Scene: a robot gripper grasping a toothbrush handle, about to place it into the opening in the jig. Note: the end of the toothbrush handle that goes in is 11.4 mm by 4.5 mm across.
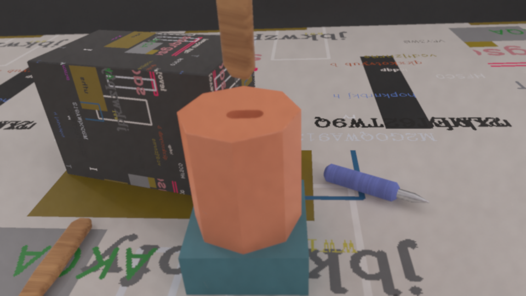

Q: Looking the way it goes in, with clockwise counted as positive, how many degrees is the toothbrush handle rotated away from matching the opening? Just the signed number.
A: +25
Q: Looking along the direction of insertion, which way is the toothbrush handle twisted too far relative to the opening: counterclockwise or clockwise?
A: clockwise
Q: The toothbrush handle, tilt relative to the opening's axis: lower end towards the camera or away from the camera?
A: Away
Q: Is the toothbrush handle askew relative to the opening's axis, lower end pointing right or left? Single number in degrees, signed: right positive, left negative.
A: 0
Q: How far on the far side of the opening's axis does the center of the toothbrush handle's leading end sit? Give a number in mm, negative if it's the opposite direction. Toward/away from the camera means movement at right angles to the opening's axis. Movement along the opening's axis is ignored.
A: -5
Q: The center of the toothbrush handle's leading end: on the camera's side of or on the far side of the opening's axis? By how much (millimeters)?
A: Camera's side, 5 mm
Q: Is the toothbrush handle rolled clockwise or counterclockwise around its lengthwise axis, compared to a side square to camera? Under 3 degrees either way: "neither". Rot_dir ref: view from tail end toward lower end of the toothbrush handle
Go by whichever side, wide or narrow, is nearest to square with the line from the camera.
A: Clockwise
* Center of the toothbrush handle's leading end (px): [240, 76]
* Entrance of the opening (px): [244, 114]
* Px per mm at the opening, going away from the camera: 1.2
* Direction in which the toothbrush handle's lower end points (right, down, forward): [0.04, 0.76, 0.65]
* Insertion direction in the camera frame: [0.05, 0.85, 0.52]
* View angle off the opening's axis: 64 degrees
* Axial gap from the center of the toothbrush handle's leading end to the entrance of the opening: 17 mm
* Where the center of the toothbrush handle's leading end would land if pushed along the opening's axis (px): [243, 120]
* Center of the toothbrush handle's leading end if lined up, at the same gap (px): [241, 70]
